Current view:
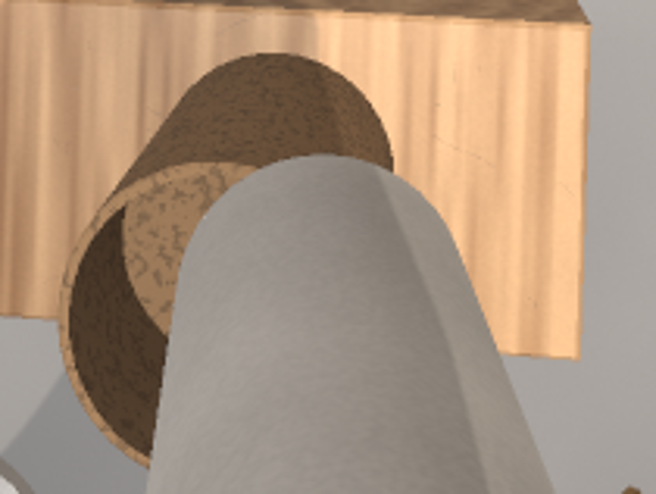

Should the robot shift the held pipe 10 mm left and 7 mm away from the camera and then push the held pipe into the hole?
Not yet. Tilt the held pipe's tail end 7° left, pivoting on its tip. Then make that move, and slide it straight in.
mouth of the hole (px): [216, 326]
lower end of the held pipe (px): [321, 300]
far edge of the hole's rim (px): [173, 469]
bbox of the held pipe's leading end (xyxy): [176, 155, 465, 445]
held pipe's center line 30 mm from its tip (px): [338, 446]
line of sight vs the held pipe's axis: 23°
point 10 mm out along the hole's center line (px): [200, 368]
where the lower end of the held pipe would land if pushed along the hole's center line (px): [323, 292]
